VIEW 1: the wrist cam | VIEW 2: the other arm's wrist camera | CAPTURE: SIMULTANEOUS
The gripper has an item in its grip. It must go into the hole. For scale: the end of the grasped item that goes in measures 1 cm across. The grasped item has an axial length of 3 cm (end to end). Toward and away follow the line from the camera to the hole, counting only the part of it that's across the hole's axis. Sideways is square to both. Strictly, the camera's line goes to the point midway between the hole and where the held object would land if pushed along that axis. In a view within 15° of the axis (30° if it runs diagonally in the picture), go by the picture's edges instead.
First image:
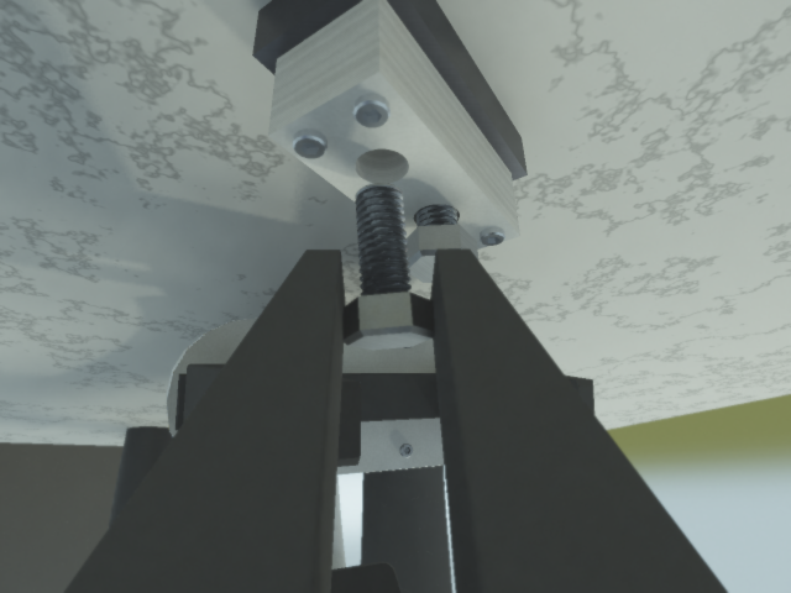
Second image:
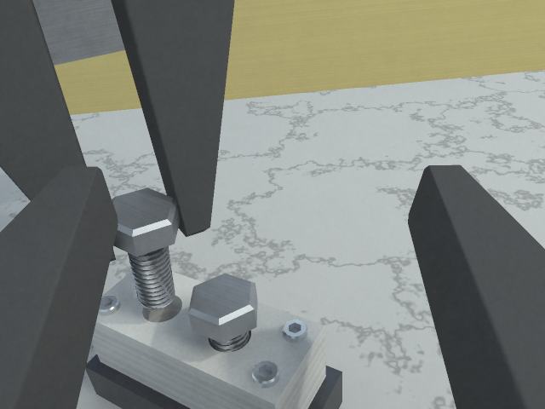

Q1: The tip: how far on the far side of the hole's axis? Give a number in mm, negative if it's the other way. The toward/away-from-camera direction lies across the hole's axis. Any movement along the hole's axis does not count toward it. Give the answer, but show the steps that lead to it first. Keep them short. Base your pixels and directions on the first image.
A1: The first image: tip at (378, 194), hole at (382, 167)
The second image: tip at (156, 296), hole at (162, 307)
Let g be the gap along the axis, d the offset away from the first image's camera, and s the offset to the right in the first image
s ≈ -0.7 mm
In the first image it looks 5.3 mm out along the axis: 0.78 g + 0.63 d = 5.3
In the second image it looks 3.2 mm out along the axis: 0.75 g - 0.66 d + 0.04 s = 3.2
Solving: g = 5.6 mm, d = 1.5 mm
Final answer: 1.5
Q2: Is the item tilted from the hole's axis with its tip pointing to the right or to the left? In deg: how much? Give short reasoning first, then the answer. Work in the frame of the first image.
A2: Tip at (378, 194)
30 mm back along its center line: (389, 339)
If it were straight, that would be at (379, 334)
The difference has a component of 10.1 px to the right
At about 5.52 px/mm, that's 10.1 / 5.52 = 1.8 mm
Its back end leans asin(1.8 / 30) = 3° that way, so its tip points to the left
Final answer: 3° left
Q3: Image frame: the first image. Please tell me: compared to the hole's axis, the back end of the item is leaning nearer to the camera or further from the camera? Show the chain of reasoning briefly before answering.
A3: If it were straight, the item would be seen about 54° from end-on
It's seen about 62° from end-on
Its back end leans 62 - 54 = 8° further from the camera, so its tip points nearer to the camera
Final answer: Further
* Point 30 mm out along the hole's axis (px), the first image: (383, 301)
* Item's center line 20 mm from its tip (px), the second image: (146, 241)
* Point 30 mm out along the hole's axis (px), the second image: (136, 218)
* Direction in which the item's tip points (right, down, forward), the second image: [-0.03, 0.79, 0.62]
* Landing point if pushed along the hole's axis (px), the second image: (161, 311)
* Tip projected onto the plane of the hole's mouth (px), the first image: (378, 171)
